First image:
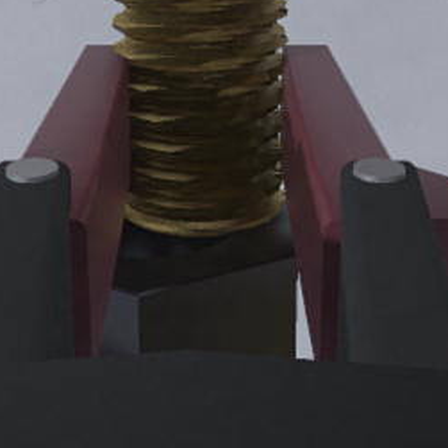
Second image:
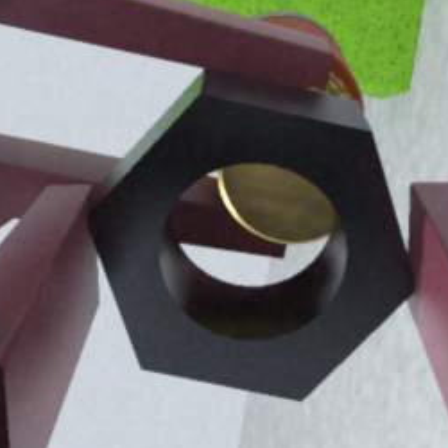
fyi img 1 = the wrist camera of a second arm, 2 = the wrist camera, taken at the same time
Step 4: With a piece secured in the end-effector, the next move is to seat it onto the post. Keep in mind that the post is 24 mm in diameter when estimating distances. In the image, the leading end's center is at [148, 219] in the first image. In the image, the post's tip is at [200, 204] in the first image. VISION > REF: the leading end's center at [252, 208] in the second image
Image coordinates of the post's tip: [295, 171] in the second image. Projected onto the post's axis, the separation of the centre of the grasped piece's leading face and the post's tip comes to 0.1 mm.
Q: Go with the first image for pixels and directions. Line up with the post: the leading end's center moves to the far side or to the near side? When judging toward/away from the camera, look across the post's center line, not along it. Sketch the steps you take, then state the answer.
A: The first image: leading end at [148, 219], post at [200, 204]
The second image: leading end at [252, 208], post at [295, 171]
Let g be the gap along the axis, d the offset away from the first image's camera, and s the offset to the right in the first image
s ≈ -7.1 mm
In the first image it looks 1.9 mm out along the axis: 0.93 g - 0.37 d - 0.01 s = 1.9
In the second image it looks -7.2 mm across the axis (right is positive): 0.91 d + 0.4 s = -7.2
Solving: g = 0.1 mm, d = -4.8 mm
=> far side
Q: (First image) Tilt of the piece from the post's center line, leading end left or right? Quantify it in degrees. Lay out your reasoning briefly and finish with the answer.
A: Leading end at [148, 219]
10 mm back along its center line: [149, 288]
If it were straight, that would be at [149, 288]
The difference has a component of 0.0 px right
At about 7.33 px/mm, that's 0.0 / 7.33 = 0.0 mm
Its rear end leans asin(0.0 / 10) = 0° that way
=> 0°
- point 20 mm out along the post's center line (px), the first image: [200, 336]
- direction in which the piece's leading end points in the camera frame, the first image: [0.00, -0.97, -0.24]
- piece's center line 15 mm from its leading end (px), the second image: [252, 241]
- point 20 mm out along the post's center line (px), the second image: [302, 211]
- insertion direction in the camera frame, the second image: [-0.01, -0.28, 0.96]
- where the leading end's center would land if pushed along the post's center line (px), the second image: [252, 208]
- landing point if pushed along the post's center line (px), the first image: [148, 218]
